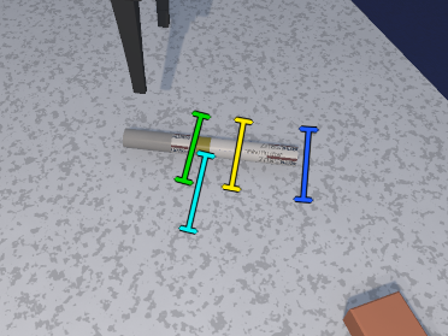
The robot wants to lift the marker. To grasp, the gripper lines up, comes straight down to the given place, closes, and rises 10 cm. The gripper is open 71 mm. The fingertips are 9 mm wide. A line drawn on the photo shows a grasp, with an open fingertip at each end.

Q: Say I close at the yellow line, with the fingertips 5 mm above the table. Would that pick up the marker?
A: Yes
